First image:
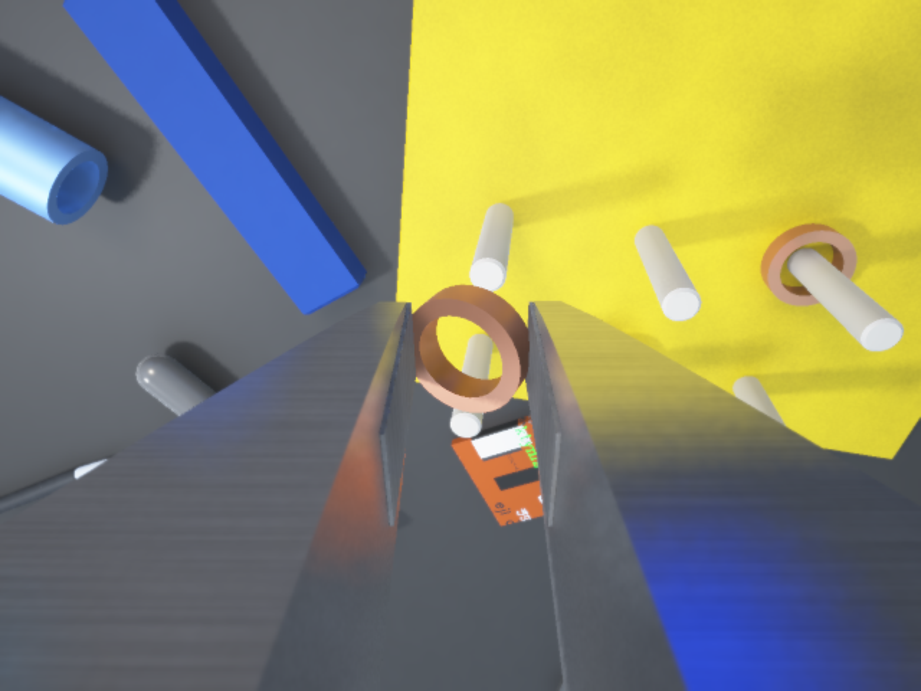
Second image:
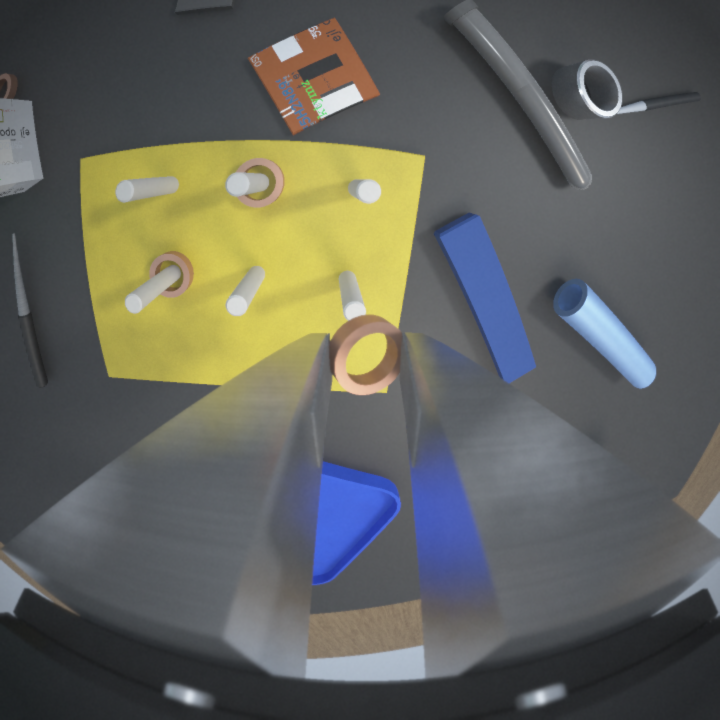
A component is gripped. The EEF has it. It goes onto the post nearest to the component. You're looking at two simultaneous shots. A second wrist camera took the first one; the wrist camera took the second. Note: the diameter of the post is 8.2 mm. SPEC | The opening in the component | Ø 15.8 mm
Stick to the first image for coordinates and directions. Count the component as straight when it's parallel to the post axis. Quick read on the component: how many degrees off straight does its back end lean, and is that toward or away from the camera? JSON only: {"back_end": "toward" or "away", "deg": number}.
{"back_end": "away", "deg": 4}
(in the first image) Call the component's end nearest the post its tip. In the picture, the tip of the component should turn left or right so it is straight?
left
